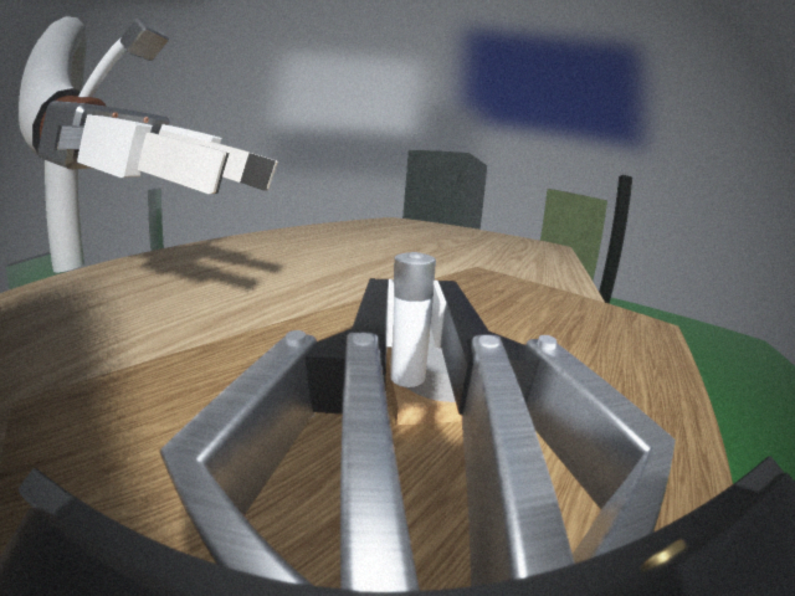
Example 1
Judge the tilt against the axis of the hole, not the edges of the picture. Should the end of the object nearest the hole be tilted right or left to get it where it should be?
left
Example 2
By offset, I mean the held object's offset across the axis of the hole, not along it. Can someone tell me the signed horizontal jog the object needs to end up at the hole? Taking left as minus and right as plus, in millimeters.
+16.0 mm
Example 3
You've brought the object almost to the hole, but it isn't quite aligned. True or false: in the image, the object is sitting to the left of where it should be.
True
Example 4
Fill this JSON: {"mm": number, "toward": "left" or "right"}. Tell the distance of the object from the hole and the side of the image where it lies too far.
{"mm": 16.0, "toward": "left"}
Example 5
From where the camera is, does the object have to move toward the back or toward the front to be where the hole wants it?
back
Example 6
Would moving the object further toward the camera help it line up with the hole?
No
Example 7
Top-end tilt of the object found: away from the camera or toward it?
The top end is tilted 3.9° toward the camera.
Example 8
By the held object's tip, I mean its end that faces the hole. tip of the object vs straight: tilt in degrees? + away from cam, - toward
+3.9°
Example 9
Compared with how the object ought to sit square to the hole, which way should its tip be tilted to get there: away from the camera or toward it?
Toward it
